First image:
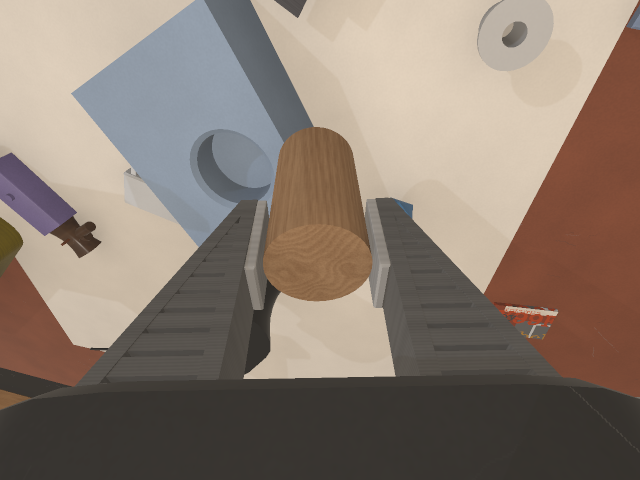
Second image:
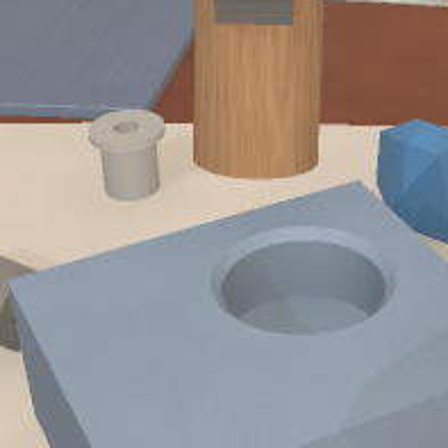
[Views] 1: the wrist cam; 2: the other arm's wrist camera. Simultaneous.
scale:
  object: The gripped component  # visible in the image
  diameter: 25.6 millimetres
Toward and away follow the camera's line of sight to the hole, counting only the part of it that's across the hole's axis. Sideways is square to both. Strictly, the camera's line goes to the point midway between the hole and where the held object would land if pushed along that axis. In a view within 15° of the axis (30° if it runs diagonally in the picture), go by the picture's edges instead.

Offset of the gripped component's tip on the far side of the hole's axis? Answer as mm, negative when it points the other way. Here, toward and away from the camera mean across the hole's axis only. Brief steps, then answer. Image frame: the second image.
The second image: tip at (255, 159), hole at (303, 277)
The first image: tip at (316, 163), hole at (232, 172)
Let g be the gap along the axis, d the offset away from the second image's camera, and s the offset to the right in the second image
s ≈ -8.5 mm
In the second image it looks 24.3 mm out along the axis: 0.82 g + 0.58 d + 0.01 s = 24.3
In the first image it looks -20.9 mm out along the axis: 0.61 g - 0.56 d + 0.57 s = -20.9
Solving: g = 5.3 mm, d = 34.5 mm
Answer: 34.5
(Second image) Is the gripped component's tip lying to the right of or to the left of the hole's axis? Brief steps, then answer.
Tip at (255, 159), hole at (303, 277)
Gap along the axis ≈ 5.4 mm
Pushed straight in, it lands at (256, 182)
Its miss has a component of 43.2 px left
Scale that way ≈ 5.1 px/mm
Offset = 43.2 / 5.1 = 8.5 mm
Answer: left
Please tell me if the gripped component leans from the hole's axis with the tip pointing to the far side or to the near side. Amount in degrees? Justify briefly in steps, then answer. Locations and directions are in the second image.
Tip at (255, 159)
20 mm back along its center line: (257, 64)
If it were straight, that would be at (251, 71)
The difference has a component of 9.0 px to the far side
At about 2.12 px/mm, that's 9.0 / 2.12 = 4.2 mm
Its tail end leans asin(4.2 / 20) = 12° that way, so its tip points to the near side
Answer: 12° to the near side
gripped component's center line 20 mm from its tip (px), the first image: (316, 196)
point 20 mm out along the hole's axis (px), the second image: (301, 183)
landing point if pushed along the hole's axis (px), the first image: (319, 156)
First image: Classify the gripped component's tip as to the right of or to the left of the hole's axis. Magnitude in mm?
22.6 mm right
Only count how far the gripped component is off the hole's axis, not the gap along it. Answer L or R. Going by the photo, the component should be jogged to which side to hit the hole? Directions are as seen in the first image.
L
